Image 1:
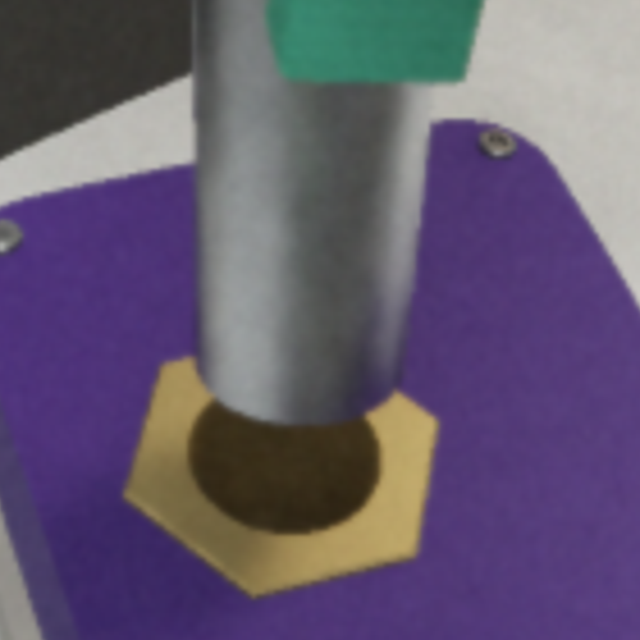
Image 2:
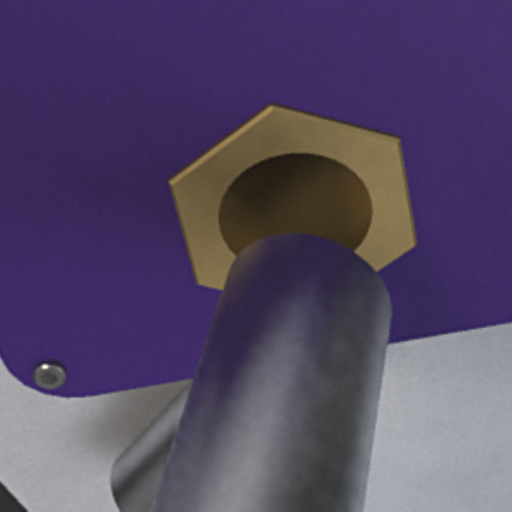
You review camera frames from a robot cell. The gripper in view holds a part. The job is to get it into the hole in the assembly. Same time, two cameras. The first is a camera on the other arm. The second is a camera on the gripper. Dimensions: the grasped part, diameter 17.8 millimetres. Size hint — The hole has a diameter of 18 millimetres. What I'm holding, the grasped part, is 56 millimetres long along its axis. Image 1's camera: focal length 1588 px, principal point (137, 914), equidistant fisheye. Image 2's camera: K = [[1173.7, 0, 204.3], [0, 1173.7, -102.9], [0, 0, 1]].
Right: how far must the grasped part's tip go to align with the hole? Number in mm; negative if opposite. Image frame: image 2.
0

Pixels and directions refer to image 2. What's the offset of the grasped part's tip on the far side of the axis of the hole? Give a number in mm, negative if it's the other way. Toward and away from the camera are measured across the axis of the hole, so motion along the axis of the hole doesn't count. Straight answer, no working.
0

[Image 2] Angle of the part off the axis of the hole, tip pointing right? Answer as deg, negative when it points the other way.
16

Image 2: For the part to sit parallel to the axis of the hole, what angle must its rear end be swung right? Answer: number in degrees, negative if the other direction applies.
16

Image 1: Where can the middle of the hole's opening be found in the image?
(285, 453)

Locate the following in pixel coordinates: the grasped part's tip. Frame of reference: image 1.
(299, 361)

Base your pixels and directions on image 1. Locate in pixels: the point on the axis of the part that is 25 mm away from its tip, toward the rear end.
(312, 100)

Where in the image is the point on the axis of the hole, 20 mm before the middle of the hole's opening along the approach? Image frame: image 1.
(306, 313)

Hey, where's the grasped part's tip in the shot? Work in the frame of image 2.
(307, 300)

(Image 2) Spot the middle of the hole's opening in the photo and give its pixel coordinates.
(295, 216)

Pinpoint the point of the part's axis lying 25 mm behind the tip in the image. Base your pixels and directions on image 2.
(259, 504)

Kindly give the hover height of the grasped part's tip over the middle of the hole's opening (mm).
14 mm

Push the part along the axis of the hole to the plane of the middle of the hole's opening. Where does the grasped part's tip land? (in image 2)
(294, 216)

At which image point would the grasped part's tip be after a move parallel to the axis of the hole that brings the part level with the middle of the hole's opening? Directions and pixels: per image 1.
(285, 452)

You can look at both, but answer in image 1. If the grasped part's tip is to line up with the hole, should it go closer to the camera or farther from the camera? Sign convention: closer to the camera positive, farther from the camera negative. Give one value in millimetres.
0
